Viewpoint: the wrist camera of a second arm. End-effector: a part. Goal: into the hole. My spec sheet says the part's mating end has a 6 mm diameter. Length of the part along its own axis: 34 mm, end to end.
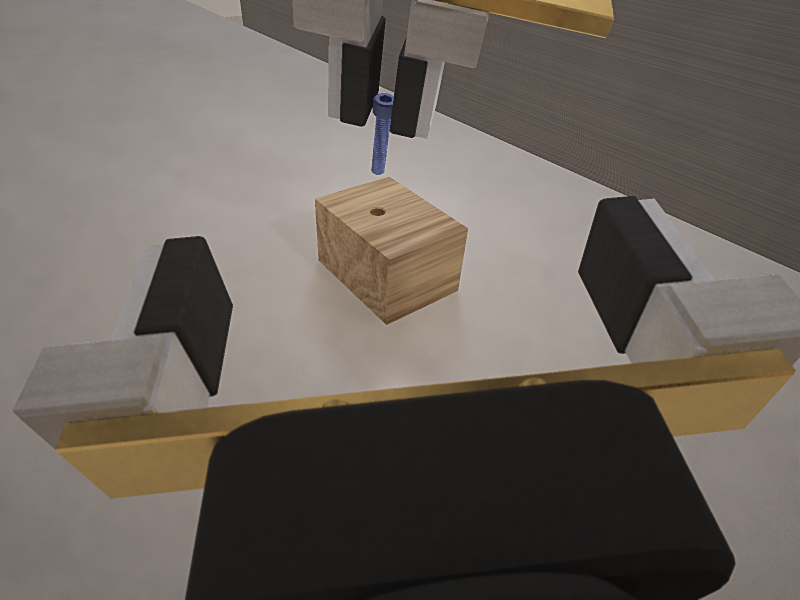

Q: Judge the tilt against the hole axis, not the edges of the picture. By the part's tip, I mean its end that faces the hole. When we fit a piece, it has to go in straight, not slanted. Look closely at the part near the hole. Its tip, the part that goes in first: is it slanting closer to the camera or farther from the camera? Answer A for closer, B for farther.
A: B
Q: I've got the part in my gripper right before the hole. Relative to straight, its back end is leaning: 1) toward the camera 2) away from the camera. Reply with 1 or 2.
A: 1
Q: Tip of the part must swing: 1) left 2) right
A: 2
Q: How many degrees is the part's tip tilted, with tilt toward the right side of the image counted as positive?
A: -4°
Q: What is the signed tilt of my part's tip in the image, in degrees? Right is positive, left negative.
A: -4°
